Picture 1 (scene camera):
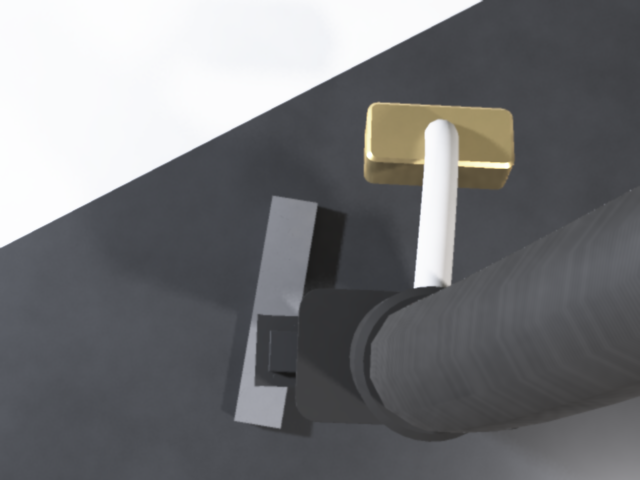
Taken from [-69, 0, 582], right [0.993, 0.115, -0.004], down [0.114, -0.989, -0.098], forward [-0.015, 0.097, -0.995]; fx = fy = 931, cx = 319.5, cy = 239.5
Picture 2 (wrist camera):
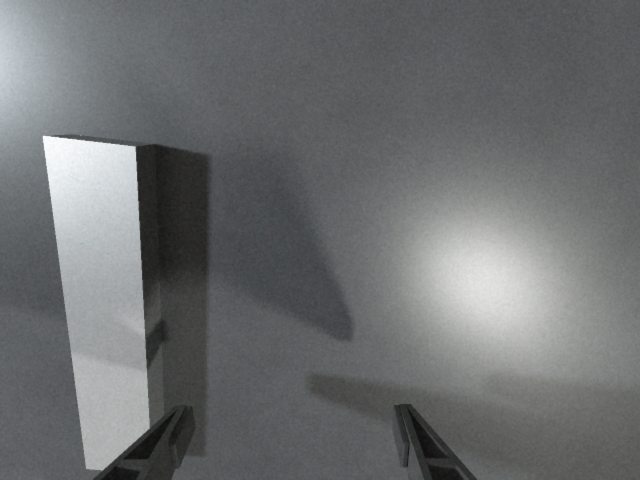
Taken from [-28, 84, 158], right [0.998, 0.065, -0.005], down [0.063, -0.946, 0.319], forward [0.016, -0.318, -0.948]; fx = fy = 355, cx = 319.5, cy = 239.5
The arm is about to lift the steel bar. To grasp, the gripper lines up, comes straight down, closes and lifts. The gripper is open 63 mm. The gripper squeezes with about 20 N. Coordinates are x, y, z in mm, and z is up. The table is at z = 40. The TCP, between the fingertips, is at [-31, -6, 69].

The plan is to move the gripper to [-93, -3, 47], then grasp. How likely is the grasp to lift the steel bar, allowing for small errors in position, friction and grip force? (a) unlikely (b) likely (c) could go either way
b

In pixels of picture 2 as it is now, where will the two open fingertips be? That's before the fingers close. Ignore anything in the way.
[46, 354] and [215, 353]
